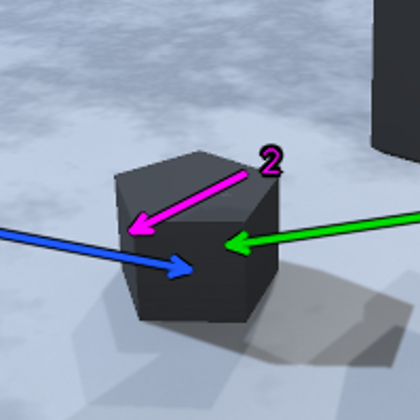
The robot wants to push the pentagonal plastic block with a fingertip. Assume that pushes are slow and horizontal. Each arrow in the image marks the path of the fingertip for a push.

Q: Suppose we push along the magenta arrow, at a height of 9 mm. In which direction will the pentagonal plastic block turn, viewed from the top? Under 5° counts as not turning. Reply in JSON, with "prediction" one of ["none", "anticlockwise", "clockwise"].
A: {"prediction": "anticlockwise"}
